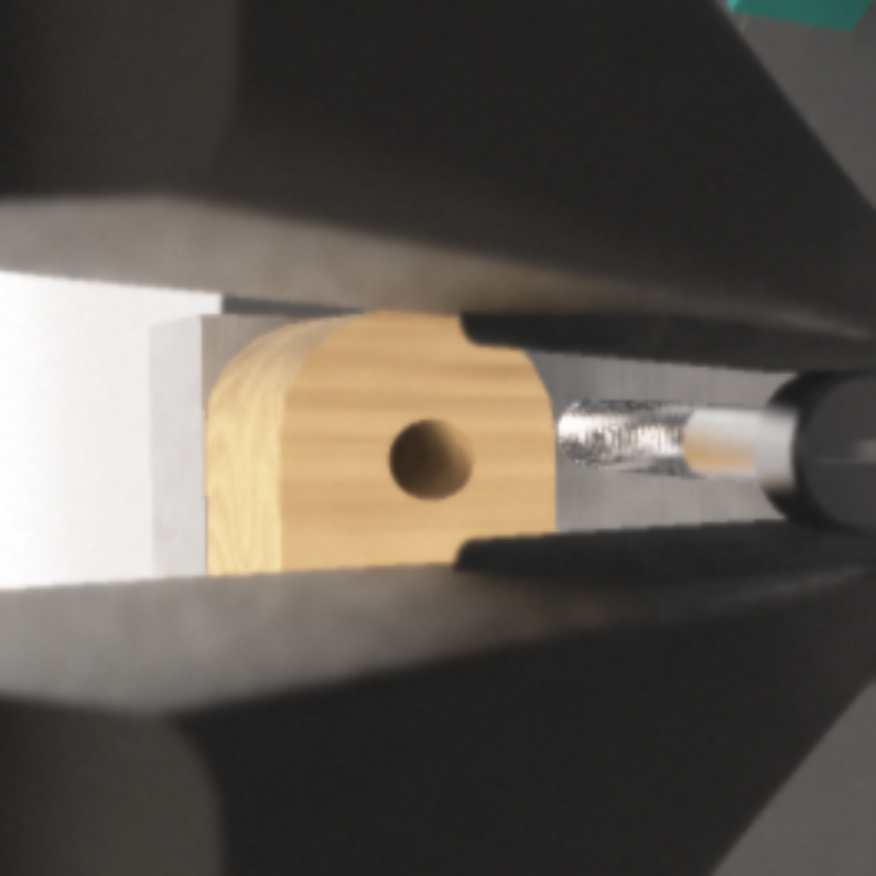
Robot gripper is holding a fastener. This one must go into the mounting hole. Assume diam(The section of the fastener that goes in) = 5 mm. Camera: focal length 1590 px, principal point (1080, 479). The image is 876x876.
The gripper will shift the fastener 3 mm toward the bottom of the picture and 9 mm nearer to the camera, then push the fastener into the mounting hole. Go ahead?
No. Swing the fastener's rear end 7° nearer to the camera, pivoting on its tip. Then make that move, and push it straight in.

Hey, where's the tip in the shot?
(588, 432)

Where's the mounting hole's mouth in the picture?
(432, 459)

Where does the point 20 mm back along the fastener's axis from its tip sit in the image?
(733, 443)

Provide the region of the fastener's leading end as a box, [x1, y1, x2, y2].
[557, 399, 618, 465]

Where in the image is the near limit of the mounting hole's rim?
(388, 455)

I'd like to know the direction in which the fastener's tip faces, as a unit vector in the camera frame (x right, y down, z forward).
[-0.69, -0.05, 0.72]

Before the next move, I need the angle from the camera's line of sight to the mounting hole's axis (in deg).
15

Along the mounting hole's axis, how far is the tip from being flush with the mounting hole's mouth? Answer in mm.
Can't tell exactly when looking along the axis: about 0 to 9 mm. A look from the side would help.

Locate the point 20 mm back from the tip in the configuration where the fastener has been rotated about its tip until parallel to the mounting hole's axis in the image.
(699, 440)

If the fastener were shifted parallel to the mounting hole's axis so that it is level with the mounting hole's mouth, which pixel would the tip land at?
(567, 431)
